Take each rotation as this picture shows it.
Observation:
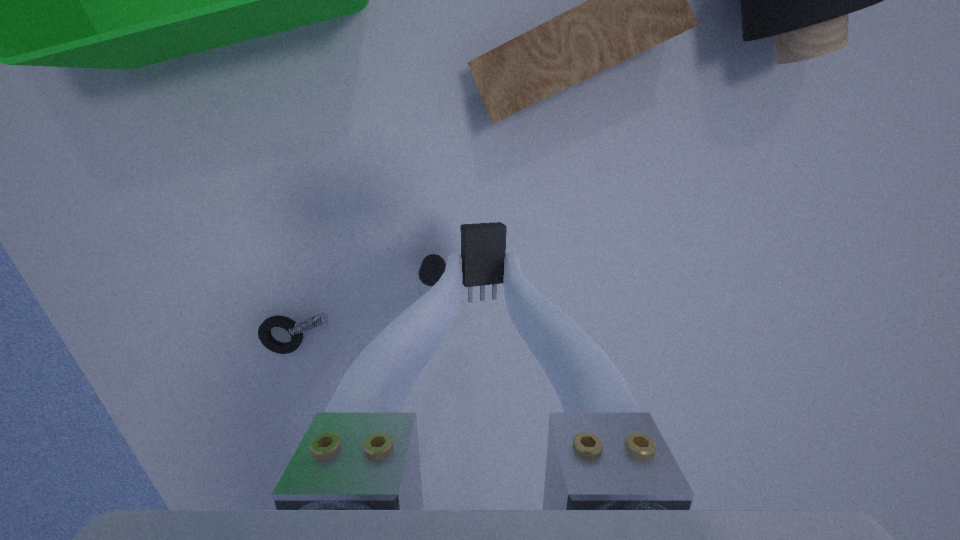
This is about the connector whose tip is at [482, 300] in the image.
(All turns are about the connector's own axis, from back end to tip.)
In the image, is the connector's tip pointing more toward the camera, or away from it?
Away
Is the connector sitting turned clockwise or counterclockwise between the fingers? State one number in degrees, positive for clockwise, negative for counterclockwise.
-18
